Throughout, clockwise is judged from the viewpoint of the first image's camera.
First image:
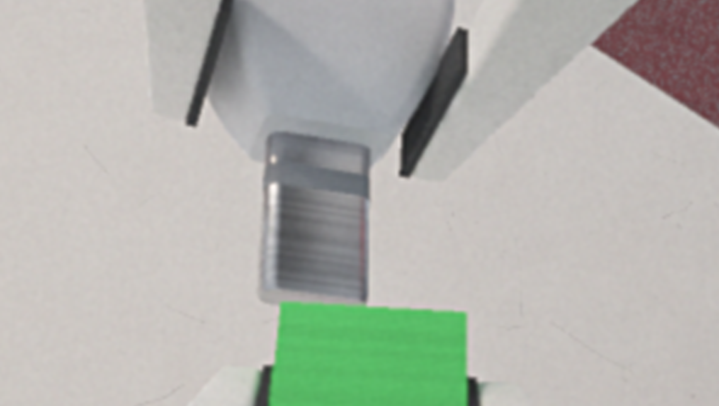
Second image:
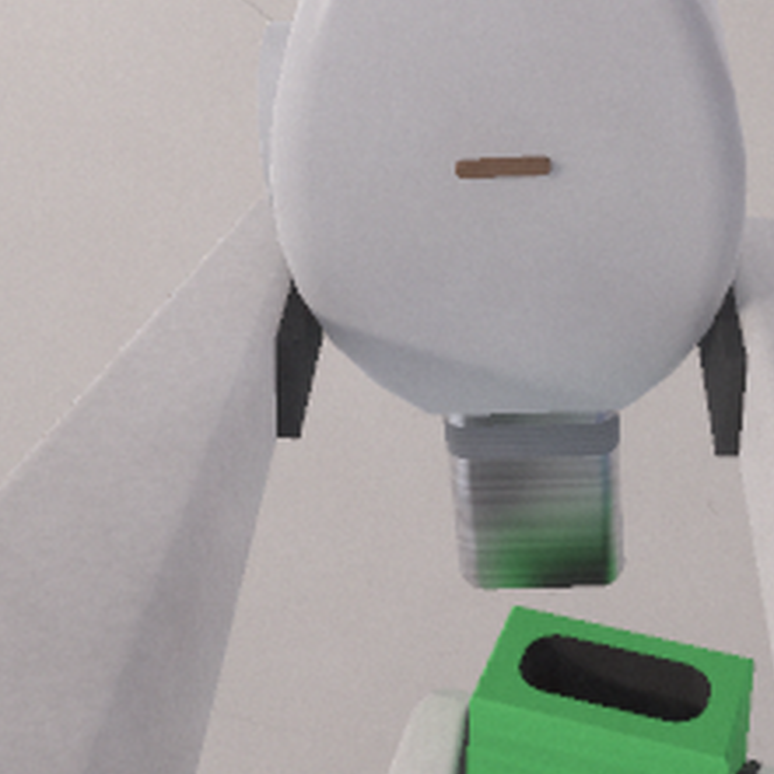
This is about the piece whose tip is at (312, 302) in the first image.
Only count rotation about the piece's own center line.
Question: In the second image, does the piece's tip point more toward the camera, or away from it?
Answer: away
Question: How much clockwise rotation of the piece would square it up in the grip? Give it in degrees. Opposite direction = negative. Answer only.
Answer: -0.4
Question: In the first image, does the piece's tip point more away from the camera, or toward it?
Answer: toward
